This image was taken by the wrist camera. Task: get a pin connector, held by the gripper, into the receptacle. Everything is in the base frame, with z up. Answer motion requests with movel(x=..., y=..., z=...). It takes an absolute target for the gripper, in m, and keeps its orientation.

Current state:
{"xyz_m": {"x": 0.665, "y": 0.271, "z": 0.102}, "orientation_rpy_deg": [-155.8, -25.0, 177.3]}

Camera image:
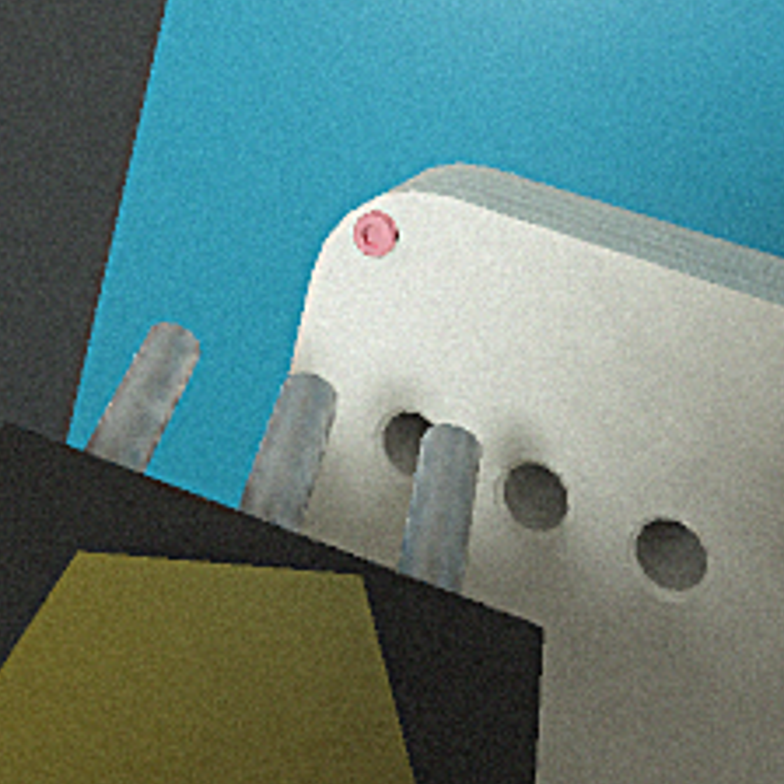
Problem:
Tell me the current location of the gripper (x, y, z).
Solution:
{"x": 0.665, "y": 0.271, "z": 0.102}

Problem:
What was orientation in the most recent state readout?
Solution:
[-155.8, -25.0, 177.3]
